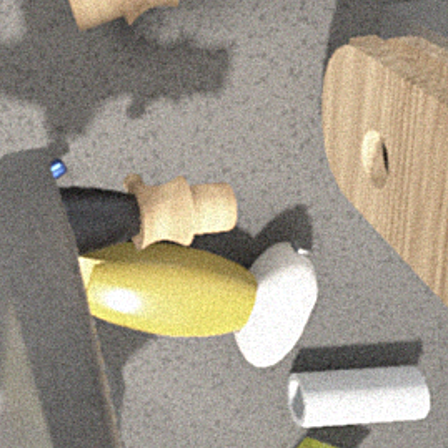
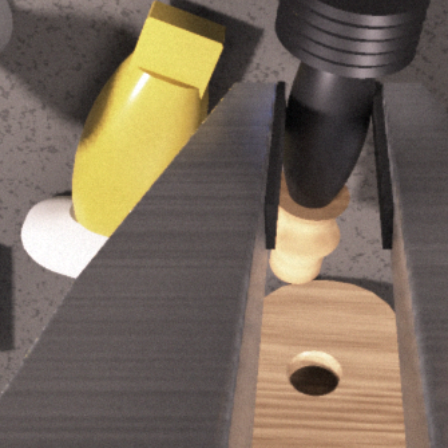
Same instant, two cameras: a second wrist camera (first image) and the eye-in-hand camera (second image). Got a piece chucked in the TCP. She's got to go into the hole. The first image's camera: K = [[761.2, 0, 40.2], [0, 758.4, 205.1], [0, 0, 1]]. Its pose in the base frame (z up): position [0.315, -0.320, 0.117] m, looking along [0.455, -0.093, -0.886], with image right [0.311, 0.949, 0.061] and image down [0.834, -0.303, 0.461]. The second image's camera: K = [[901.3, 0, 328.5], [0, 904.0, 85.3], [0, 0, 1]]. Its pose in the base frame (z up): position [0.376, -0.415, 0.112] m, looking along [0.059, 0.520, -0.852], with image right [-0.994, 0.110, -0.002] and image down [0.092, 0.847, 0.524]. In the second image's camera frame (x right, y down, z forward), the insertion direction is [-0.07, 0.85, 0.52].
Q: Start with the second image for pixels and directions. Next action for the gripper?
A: Tilt the piece's rear end 6 deg to the left and 5 deg away from the viewer, pivoting on its tip. Move the piece 5.6 mm to the right. Then push it straight in.
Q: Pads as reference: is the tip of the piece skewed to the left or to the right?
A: Left
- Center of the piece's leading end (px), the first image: (227, 205)
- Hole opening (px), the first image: (375, 159)
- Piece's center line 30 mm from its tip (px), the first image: (79, 220)
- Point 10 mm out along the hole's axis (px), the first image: (324, 166)
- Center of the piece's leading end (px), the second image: (294, 264)
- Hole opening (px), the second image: (314, 373)
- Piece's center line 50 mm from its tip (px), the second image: (343, 46)
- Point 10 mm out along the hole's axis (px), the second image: (317, 338)
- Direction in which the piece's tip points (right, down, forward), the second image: [-0.17, 0.79, 0.59]
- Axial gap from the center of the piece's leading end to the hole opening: 29.0 mm
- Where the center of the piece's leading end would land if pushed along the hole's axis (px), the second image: (287, 371)
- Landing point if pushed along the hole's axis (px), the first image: (372, 184)
